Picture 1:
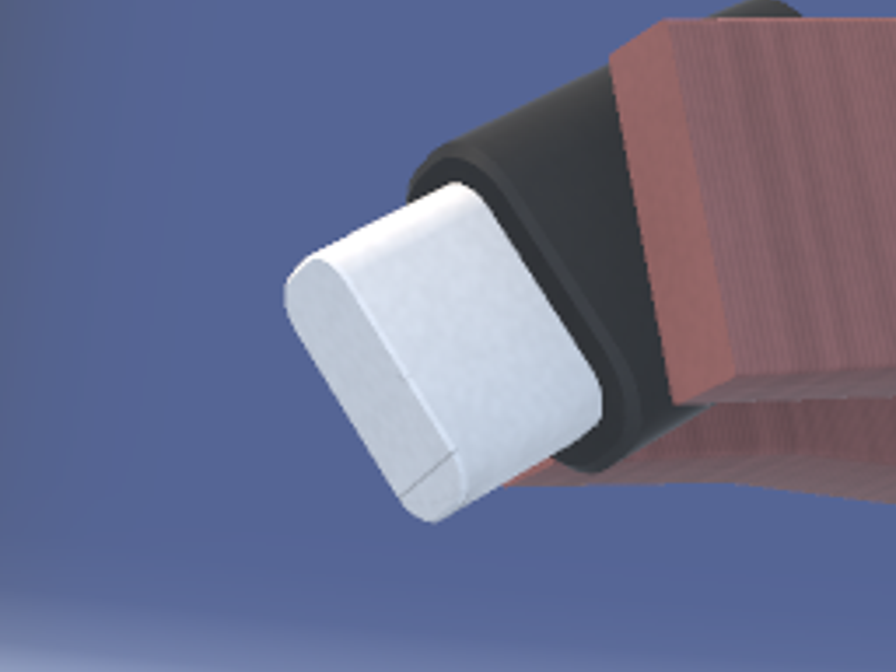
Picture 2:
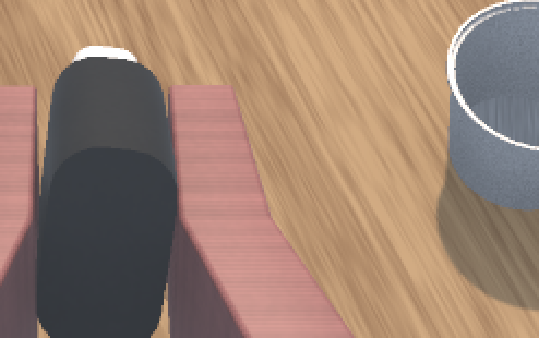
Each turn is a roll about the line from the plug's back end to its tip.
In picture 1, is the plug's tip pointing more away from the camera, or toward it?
Toward
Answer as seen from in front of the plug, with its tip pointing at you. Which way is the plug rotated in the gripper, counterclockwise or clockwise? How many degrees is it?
Counterclockwise, 7°
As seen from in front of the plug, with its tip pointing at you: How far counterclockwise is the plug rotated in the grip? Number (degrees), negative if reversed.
7
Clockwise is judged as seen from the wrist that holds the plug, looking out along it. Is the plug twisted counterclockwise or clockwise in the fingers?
Clockwise
